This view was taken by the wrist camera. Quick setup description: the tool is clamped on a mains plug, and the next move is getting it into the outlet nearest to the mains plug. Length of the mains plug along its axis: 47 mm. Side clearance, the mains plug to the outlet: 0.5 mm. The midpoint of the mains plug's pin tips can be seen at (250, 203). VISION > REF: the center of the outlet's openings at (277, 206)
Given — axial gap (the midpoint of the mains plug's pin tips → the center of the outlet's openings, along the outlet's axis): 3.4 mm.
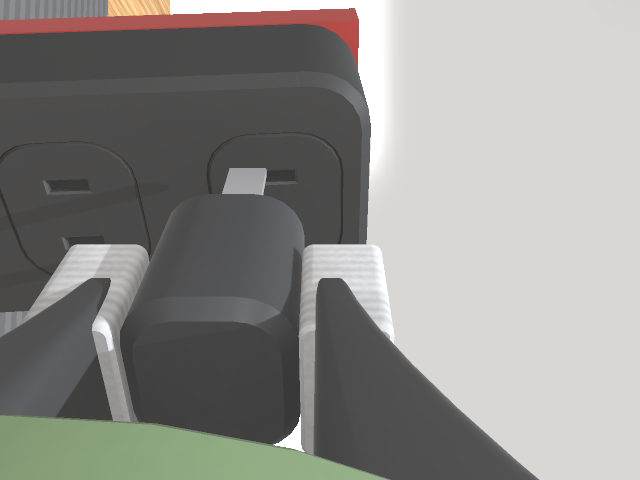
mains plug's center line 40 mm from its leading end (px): (219, 352)
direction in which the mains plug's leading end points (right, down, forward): [0.00, -0.51, 0.86]
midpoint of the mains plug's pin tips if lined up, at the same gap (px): (277, 216)
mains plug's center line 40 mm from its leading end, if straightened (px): (242, 379)
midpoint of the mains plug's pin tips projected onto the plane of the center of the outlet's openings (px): (250, 193)
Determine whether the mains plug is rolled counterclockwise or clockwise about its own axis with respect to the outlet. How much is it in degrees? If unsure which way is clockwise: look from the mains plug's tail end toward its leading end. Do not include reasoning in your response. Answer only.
clockwise, 1.0°
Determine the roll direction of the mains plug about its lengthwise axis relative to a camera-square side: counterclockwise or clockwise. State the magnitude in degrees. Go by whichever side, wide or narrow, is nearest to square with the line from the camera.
counterclockwise, 13.6°
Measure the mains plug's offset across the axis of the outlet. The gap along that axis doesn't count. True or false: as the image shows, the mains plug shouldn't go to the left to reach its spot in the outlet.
True
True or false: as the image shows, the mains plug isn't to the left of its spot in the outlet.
False
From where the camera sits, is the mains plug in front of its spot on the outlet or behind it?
in front
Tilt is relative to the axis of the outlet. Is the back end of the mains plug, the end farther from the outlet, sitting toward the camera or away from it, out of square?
Toward the camera
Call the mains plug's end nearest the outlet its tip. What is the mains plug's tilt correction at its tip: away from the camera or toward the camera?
The tip needs 6.8° toward the camera.
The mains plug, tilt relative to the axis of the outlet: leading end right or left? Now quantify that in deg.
right, 4.1°
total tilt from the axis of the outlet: 7.9°
